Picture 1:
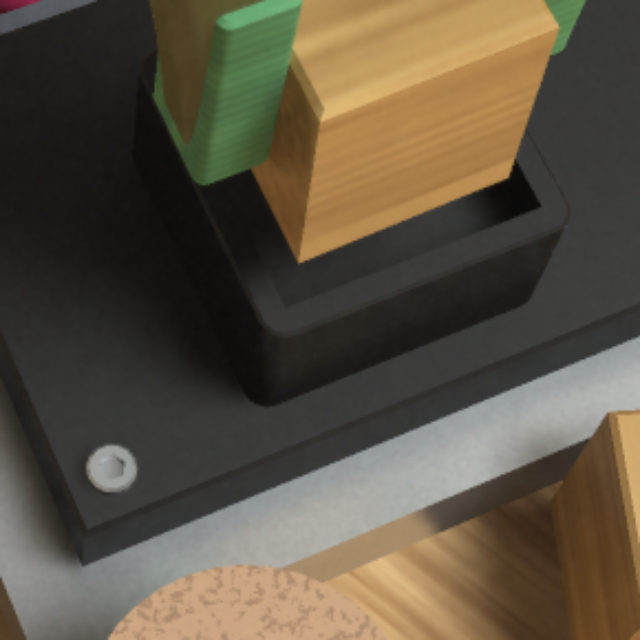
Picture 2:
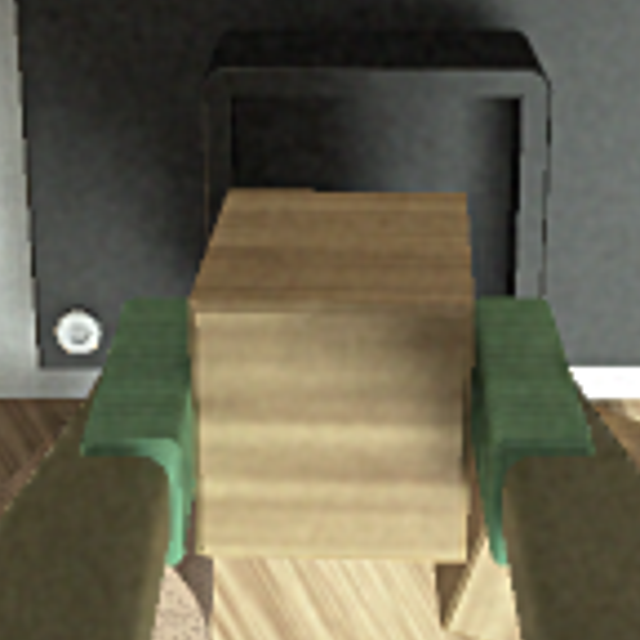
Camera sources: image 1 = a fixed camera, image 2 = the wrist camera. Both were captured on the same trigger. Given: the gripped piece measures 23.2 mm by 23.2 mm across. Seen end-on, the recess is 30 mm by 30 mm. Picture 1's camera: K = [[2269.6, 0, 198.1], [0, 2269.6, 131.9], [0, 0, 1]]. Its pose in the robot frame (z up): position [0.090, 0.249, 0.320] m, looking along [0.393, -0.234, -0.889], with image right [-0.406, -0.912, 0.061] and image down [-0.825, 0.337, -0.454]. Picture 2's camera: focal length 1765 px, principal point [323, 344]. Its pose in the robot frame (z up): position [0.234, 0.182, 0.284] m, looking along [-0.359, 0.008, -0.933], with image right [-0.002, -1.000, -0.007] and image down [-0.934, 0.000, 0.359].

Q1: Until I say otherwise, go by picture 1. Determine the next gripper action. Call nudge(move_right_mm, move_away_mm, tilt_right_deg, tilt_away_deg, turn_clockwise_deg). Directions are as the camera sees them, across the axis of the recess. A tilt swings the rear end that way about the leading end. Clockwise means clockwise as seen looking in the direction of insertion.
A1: nudge(0.3, 4.5, 2, 2, 0)
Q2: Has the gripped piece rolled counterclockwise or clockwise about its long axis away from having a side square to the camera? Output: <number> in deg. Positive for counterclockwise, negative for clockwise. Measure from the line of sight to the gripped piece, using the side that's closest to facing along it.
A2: 35.0
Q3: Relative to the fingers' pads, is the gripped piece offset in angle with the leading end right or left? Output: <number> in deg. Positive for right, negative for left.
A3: 2.8
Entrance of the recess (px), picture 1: [353, 137]
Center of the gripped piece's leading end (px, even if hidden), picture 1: [353, 126]
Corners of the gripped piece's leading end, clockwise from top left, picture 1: [211, 77], [402, 3], [497, 177], [301, 257]
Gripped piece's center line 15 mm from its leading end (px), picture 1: [365, 58]
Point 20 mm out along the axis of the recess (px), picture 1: [377, 46]
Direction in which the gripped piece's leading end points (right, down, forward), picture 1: [-0.02, 0.43, 0.90]
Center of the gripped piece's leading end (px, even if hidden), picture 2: [347, 301]
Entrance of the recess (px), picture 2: [375, 237]
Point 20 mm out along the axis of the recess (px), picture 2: [380, 301]
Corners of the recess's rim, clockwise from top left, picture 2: [230, 97], [523, 96], [512, 370], [236, 370]
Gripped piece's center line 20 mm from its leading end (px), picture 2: [337, 377]
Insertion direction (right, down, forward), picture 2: [0.01, -0.36, 0.93]
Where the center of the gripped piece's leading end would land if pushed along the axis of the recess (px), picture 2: [346, 267]
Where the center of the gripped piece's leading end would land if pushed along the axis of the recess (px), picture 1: [340, 173]
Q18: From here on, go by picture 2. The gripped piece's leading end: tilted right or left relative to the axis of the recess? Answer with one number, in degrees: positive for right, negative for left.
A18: 2.8
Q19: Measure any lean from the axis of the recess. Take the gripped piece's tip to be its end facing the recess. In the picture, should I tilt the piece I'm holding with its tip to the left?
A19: Yes
